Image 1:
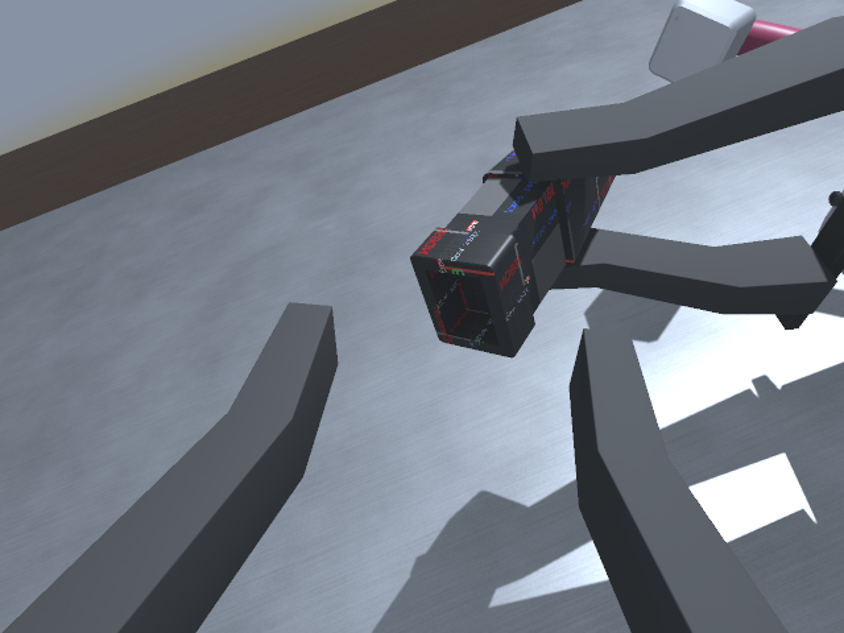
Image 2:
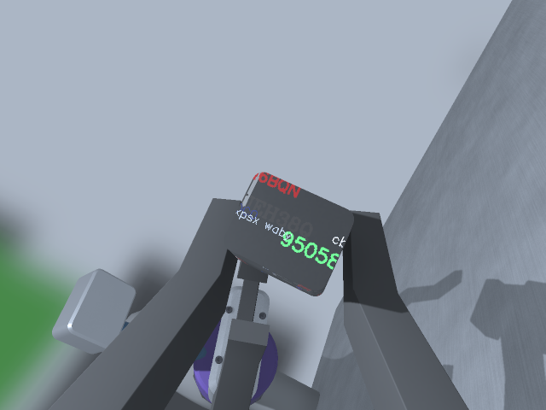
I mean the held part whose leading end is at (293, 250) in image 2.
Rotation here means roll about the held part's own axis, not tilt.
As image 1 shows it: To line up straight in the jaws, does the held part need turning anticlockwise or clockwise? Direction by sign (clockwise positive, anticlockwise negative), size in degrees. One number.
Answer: 20
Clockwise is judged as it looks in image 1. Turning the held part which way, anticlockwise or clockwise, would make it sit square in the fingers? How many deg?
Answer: 20° clockwise
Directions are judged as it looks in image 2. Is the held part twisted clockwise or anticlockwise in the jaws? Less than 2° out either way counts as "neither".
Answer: Clockwise
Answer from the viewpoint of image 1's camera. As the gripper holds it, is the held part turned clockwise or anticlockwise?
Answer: Anticlockwise
